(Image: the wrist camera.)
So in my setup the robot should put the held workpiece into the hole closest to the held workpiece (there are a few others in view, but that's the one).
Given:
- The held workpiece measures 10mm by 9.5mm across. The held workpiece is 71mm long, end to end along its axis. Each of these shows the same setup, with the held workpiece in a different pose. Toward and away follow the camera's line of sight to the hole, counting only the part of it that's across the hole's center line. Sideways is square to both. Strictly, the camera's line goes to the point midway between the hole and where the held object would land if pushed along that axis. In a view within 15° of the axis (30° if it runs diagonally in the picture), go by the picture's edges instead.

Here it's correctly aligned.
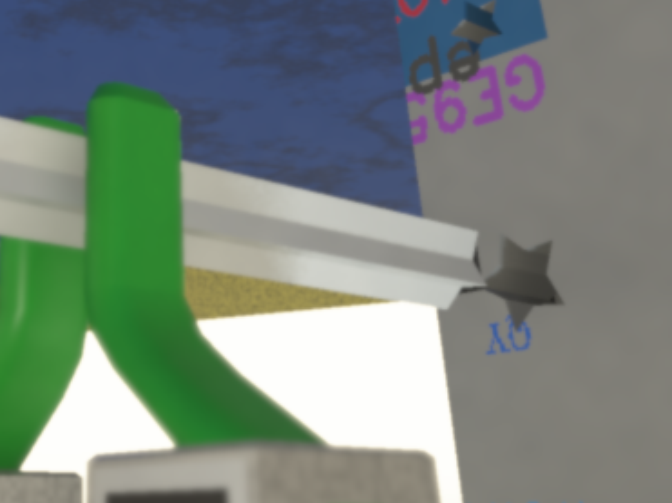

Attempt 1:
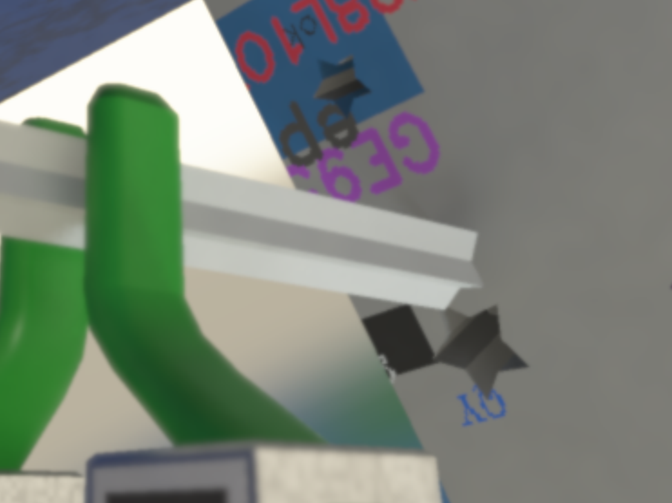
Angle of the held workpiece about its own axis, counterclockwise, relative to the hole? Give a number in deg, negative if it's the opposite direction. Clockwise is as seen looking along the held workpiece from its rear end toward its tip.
-9

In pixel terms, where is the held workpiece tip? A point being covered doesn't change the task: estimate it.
(454, 265)

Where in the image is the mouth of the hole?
(475, 346)

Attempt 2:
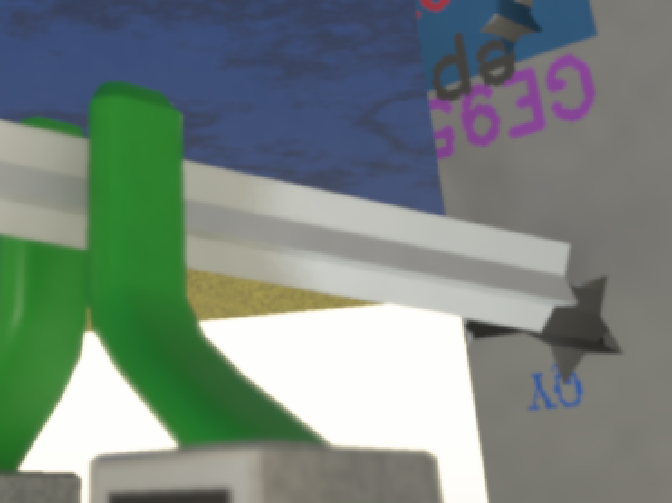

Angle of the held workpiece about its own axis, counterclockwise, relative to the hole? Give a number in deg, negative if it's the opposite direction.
0

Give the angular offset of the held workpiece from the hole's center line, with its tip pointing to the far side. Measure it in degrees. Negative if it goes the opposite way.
-15

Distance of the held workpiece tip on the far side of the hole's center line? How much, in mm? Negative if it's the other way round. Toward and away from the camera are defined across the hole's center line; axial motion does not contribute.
+2

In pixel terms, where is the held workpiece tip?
(549, 282)

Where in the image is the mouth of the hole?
(569, 320)
